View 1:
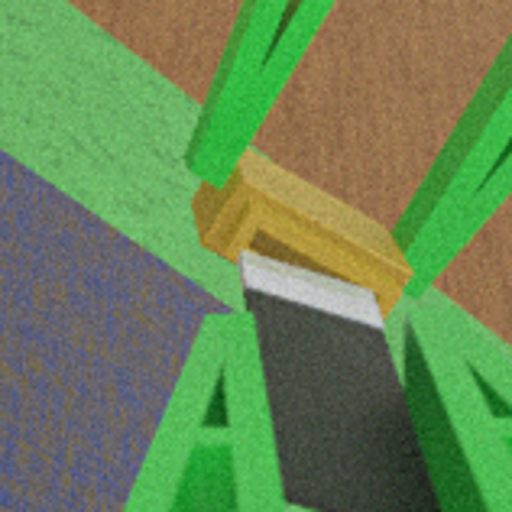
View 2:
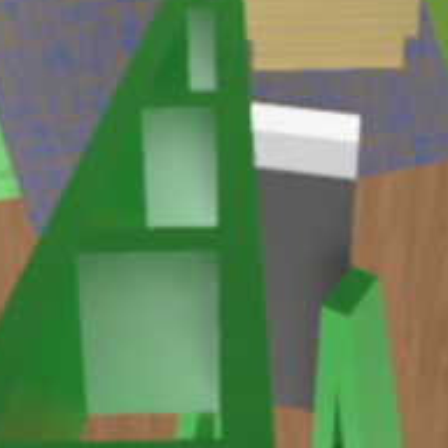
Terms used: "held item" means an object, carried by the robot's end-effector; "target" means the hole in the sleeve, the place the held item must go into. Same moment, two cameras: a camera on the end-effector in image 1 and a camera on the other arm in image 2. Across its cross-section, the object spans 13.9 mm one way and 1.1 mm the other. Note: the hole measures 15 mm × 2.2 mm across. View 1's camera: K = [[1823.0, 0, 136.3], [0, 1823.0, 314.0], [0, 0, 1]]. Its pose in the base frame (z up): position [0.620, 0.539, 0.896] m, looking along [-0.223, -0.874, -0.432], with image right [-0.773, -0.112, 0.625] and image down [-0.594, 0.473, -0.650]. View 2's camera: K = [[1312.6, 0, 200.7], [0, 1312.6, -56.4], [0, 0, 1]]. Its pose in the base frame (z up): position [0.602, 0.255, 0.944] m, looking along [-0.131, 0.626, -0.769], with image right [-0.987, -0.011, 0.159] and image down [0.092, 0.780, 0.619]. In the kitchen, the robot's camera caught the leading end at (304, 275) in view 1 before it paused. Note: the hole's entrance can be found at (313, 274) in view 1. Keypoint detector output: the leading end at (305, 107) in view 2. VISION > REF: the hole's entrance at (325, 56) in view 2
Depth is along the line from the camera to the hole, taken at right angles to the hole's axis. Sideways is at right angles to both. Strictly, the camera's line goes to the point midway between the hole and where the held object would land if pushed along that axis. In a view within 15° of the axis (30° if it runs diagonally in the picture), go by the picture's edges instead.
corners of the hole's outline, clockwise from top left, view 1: (257, 230), (379, 299), (368, 316), (246, 248)
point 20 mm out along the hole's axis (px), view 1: (340, 336)
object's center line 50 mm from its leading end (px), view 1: (357, 496)
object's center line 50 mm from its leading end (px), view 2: (295, 386)
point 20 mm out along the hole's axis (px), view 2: (323, 186)
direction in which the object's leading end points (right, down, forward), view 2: [-0.01, -0.88, -0.48]
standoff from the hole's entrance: 7 mm
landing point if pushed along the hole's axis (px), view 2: (305, 60)
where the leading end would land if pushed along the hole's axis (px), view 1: (296, 256)
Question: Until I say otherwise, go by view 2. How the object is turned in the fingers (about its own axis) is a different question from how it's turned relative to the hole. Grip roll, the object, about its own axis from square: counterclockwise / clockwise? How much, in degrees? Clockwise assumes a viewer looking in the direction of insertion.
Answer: clockwise, 20.3 deg
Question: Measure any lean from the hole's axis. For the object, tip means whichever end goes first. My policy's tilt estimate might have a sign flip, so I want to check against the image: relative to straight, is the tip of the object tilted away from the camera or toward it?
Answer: The tip is tilted toward the camera.
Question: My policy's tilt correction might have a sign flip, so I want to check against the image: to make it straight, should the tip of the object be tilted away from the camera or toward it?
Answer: The tip should be tilted away from the camera.
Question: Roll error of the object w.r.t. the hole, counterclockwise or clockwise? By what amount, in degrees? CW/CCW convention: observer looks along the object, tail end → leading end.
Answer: counterclockwise, 12.1 deg
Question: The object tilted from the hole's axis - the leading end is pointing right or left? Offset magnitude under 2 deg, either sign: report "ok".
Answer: ok
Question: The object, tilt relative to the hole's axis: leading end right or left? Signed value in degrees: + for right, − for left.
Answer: 1.2
